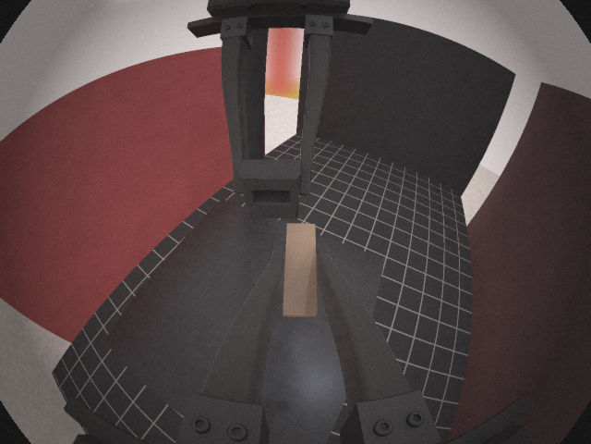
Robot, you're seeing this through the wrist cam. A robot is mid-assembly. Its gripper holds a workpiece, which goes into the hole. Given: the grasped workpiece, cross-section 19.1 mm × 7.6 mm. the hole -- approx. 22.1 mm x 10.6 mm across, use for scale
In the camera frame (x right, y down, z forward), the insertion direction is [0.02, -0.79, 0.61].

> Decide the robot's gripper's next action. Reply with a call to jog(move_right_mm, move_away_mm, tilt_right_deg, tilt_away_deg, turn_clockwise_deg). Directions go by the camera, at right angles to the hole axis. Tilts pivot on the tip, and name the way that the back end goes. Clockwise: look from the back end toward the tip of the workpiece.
jog(-20.1, -24.8, 0, -3, 0)
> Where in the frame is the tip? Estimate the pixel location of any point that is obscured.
(300,226)
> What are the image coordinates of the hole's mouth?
(271,197)
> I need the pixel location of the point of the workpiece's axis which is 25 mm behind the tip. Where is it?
(300,259)
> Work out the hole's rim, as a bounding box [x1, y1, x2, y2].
[252, 191, 289, 204]
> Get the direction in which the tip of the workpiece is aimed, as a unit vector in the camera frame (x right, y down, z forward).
[0.02, -0.82, 0.57]
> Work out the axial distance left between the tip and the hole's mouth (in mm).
2.0
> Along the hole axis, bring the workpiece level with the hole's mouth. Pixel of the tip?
(300,224)
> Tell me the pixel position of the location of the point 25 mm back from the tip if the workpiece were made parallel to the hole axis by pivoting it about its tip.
(300,258)
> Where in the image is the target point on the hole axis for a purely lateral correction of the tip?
(271,200)
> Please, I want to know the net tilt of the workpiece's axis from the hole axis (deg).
3
